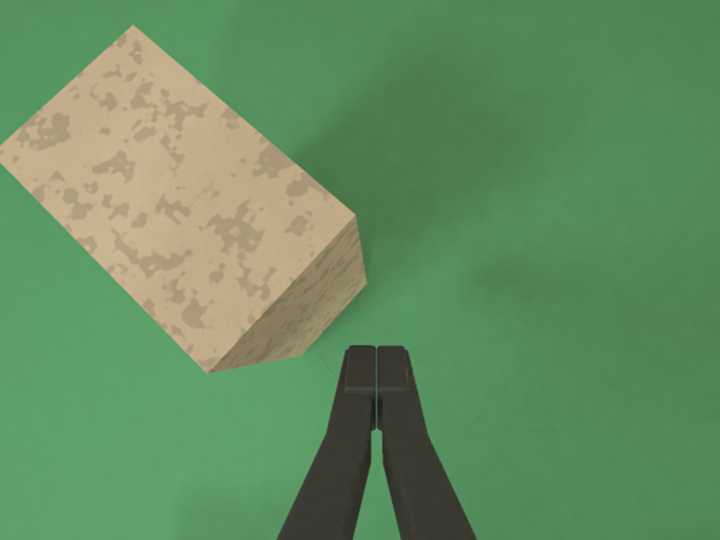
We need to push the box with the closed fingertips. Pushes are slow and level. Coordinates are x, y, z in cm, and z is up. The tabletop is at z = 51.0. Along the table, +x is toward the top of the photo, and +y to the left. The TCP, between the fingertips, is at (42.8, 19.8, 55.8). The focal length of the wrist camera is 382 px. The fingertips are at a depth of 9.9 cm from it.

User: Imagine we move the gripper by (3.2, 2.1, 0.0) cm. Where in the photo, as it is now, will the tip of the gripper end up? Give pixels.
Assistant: (301, 245)

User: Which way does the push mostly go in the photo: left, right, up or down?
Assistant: up

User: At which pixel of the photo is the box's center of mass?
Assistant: (243, 240)

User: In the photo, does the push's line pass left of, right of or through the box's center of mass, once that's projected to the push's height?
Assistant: Right of it

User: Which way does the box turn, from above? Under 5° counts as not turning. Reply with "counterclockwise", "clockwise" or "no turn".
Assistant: counterclockwise

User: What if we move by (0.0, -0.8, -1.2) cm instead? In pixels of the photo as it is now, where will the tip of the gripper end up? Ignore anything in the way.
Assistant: (403, 362)

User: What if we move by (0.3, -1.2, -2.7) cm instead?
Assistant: (413, 350)

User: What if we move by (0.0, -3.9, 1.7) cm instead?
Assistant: (562, 370)

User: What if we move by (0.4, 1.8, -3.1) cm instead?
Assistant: (325, 345)

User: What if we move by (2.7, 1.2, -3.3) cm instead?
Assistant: (343, 280)

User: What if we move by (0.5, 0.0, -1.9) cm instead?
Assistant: (376, 343)

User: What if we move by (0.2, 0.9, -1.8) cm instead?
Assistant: (347, 355)

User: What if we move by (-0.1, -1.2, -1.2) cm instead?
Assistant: (417, 364)
